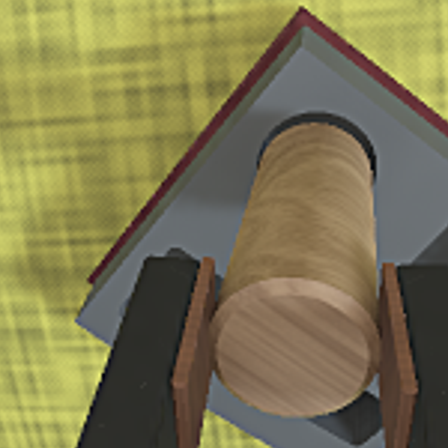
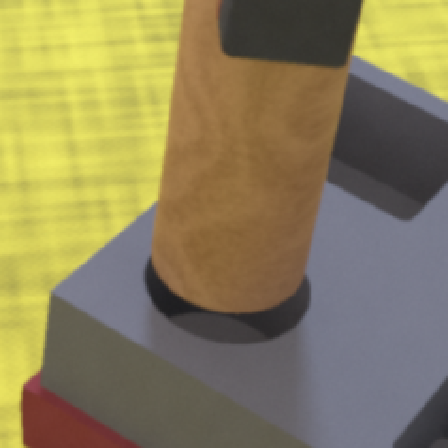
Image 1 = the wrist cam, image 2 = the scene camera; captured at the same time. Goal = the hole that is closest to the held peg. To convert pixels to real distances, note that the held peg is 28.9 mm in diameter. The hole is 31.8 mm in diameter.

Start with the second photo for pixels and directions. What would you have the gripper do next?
It's lined up and straight, so slide it straight in.

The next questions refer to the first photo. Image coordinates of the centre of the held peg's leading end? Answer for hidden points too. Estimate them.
(315, 173)

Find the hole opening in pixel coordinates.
(317, 168)

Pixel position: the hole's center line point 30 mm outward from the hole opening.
(314, 219)

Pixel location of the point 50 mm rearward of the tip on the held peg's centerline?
(303, 267)

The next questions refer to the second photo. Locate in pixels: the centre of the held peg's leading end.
(227, 263)

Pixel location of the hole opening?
(227, 283)

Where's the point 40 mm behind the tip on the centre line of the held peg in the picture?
(256, 98)

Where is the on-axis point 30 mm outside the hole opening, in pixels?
(252, 161)

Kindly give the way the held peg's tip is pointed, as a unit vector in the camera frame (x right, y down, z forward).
[-0.12, 0.74, 0.67]

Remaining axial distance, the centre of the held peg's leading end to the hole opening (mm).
5 mm

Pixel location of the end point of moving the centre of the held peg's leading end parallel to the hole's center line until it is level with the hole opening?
(223, 284)

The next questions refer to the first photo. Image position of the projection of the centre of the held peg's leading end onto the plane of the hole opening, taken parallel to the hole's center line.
(315, 165)
